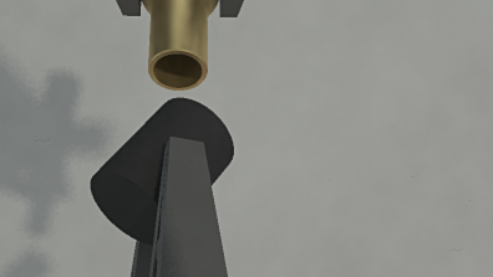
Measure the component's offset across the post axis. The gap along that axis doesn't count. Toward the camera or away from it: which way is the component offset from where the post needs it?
Away
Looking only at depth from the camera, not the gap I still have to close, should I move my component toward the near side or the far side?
Toward the near side.
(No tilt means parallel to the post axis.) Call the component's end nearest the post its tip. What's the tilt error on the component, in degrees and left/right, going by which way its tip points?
32° right
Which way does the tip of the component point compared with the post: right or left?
Right
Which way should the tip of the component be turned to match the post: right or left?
Left
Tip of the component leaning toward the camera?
No
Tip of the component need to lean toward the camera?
Yes
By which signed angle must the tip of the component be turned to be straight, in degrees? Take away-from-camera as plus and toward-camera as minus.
-9°
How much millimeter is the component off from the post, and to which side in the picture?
3.8 mm to the right
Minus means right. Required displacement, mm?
3.8 mm
